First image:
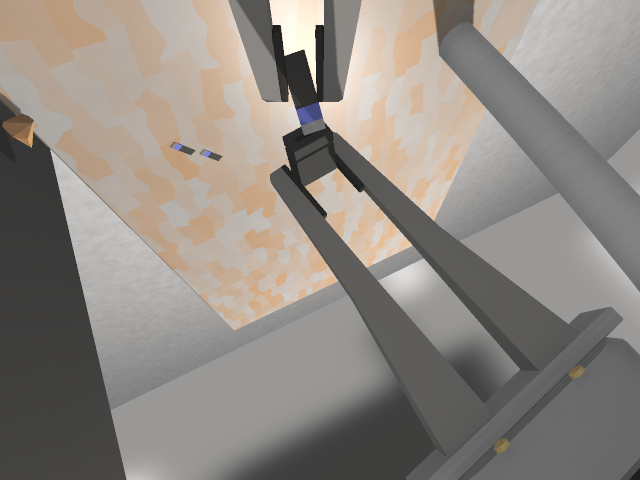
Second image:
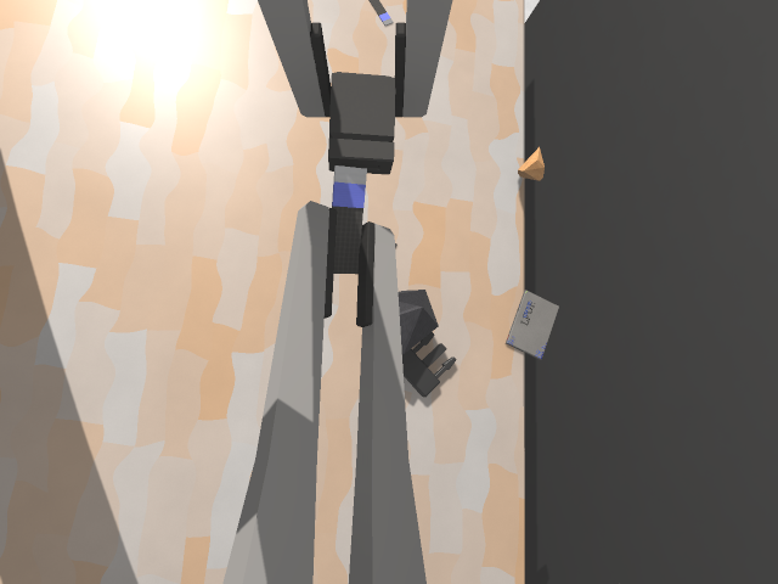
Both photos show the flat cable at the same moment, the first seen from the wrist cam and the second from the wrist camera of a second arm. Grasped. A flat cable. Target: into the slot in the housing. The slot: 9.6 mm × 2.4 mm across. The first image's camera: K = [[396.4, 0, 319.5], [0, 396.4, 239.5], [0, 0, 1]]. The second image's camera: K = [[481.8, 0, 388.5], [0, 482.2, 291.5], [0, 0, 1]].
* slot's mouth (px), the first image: [307, 133]
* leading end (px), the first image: [314, 131]
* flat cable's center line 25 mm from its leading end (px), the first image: [294, 61]
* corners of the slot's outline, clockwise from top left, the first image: [294, 137], [316, 125], [320, 129], [297, 141]
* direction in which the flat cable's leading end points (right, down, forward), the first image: [0.25, 0.71, 0.65]
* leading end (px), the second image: [351, 167]
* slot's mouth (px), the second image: [360, 166]
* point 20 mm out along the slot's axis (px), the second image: [358, 242]
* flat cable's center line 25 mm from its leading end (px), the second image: [343, 264]
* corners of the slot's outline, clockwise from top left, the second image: [341, 163], [379, 165], [378, 169], [341, 167]
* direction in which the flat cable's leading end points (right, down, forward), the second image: [0.10, -0.97, -0.22]
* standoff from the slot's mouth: 0.9 mm
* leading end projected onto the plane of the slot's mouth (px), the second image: [351, 163]
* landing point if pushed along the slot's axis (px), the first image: [314, 133]
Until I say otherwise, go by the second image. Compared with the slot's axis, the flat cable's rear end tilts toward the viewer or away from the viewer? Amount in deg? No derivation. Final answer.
away, 21.8 deg
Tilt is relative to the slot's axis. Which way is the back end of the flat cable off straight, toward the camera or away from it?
Away from the camera, by 21.8°.
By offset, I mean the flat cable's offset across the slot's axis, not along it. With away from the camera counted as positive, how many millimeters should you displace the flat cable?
1.6 mm
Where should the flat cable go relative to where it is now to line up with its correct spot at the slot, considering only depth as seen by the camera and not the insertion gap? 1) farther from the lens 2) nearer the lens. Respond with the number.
1
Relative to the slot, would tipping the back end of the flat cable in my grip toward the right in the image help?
Yes
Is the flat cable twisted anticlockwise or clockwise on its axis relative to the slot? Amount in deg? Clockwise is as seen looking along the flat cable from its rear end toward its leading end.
clockwise, 16.5 deg
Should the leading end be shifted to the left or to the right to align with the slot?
right
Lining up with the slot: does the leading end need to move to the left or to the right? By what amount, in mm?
right, 2.4 mm
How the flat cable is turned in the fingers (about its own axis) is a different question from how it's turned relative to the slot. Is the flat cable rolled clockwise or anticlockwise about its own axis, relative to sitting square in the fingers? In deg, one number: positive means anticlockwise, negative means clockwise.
+11.6
